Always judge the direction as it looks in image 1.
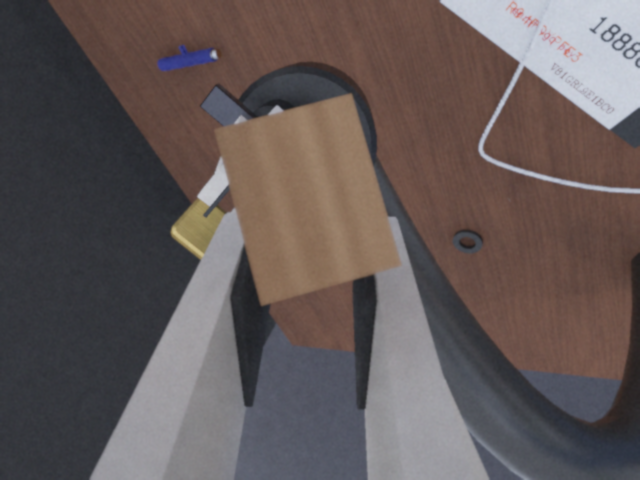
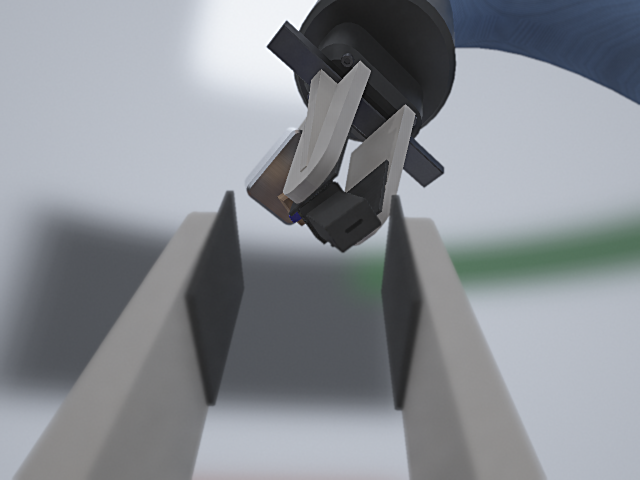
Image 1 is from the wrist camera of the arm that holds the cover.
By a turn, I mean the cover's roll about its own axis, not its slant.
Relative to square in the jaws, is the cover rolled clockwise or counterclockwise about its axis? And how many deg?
Counterclockwise, 17°

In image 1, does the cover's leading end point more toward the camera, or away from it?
Away

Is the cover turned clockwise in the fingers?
No
